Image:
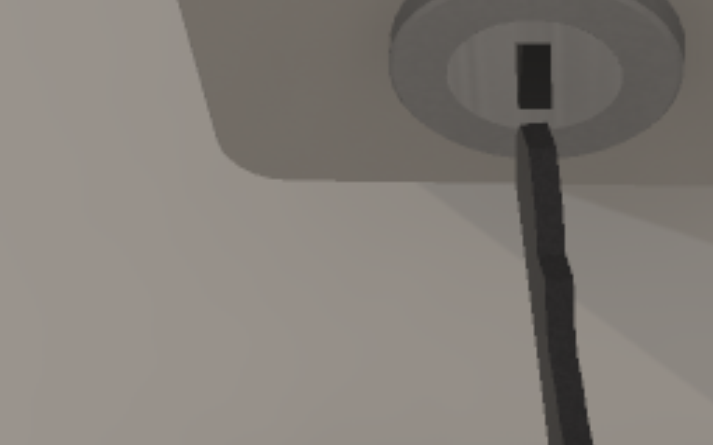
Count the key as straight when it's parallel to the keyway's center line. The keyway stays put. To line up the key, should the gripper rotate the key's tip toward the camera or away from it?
Rotate the tip 13° away from the camera.

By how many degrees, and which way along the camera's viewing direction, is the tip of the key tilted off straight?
13° toward the camera

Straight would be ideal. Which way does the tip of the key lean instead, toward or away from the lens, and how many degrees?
Toward the lens, 13°

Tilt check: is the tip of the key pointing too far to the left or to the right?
left

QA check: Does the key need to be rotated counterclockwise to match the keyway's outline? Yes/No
Yes
